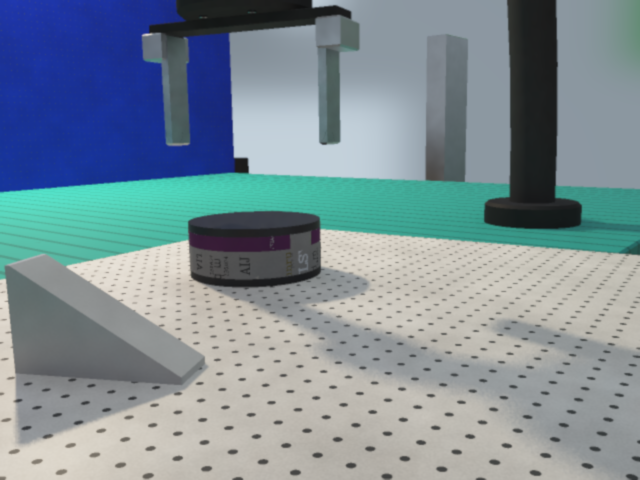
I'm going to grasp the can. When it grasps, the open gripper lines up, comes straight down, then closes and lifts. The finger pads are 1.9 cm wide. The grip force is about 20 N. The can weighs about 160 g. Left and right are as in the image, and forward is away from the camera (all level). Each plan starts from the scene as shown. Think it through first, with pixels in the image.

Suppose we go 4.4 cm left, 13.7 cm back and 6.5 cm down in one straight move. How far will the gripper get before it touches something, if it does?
Path of the gripper's tip: (249, 144) to (121, 300)
Height above the table: 8.3 cm to 1.8 cm
Nothing is in the way.
Answer: All the way

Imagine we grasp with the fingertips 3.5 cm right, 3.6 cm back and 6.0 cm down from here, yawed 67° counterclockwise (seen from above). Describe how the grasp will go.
Open fingertips: (230, 260) and (367, 236)
Their height above the table: 2.2 cm
Way in: clear.
The fingers overlap it by 1.3 cm from their tips.
They meet a corner or a slope.
That's too steep for friction to hold.
Answer: It slips out as the fingers close.

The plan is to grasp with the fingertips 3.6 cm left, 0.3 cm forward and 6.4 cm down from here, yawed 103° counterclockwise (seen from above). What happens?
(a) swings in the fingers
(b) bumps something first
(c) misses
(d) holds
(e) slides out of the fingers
Open fingertips: (163, 260) and (227, 231)
Their height above the table: 1.9 cm
Way in: clear.
The fingers overlap it by 1.6 cm from their tips.
They meet a corner or a slope.
That's too steep for friction to hold.
Answer: e
